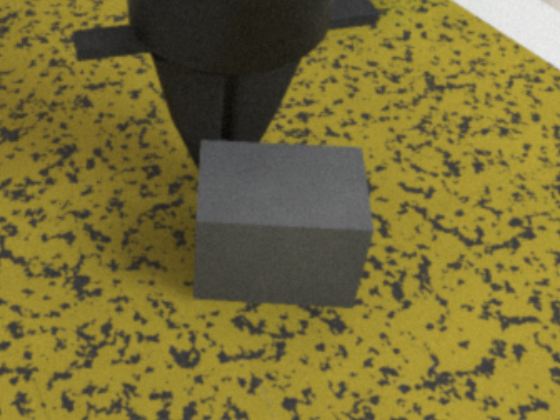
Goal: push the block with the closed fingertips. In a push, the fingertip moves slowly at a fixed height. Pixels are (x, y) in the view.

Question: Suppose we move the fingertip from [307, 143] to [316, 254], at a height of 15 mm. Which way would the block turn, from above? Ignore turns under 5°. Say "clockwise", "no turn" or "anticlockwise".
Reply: clockwise
